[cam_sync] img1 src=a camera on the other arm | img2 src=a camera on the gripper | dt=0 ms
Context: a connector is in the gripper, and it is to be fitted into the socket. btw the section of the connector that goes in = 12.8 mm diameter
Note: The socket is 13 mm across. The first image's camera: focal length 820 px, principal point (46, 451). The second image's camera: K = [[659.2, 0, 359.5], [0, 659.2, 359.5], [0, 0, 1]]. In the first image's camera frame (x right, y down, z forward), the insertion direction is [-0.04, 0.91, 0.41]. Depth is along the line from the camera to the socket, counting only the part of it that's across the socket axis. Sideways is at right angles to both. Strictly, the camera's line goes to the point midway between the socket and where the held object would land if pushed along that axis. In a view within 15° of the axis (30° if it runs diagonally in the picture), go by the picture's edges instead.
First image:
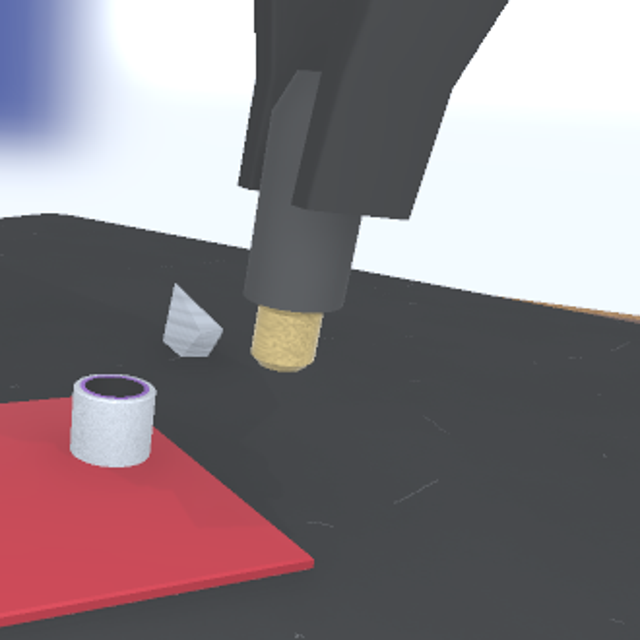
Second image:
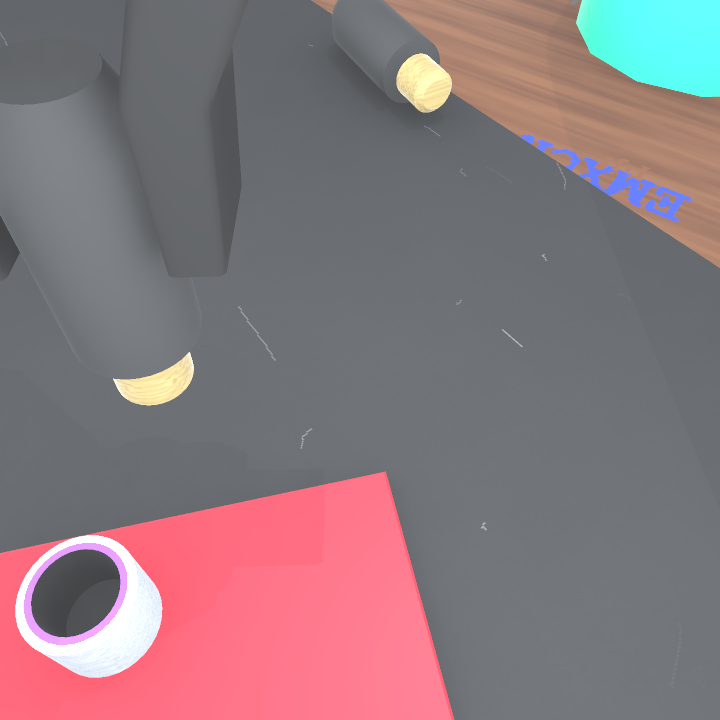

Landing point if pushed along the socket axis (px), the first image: (274, 398)
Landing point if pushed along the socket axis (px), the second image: (168, 404)
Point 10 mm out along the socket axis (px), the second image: (49, 568)
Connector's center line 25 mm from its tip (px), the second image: (117, 276)
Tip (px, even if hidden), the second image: (157, 379)
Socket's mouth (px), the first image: (114, 386)
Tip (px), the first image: (280, 364)
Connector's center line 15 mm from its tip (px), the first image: (293, 293)
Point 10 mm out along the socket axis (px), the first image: (118, 342)
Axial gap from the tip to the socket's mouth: 7.7 mm
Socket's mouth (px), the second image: (76, 591)

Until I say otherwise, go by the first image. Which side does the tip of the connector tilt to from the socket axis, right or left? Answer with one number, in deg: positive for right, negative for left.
-1

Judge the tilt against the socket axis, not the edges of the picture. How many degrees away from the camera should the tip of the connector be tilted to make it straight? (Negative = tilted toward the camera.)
-2°

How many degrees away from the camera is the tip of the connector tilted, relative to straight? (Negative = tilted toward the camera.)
2°

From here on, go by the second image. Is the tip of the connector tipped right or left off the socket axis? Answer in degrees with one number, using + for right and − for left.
-2

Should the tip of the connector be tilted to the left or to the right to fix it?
The tip should be tilted to the right.
